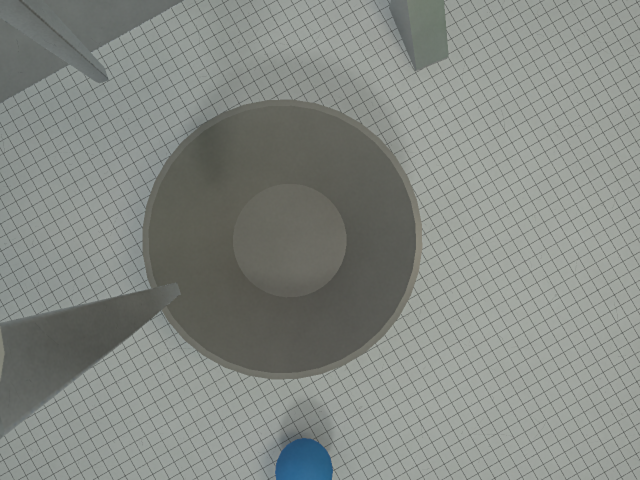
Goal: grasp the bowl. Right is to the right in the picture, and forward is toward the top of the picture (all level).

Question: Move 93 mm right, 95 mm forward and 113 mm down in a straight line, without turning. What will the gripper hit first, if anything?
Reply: The bowl
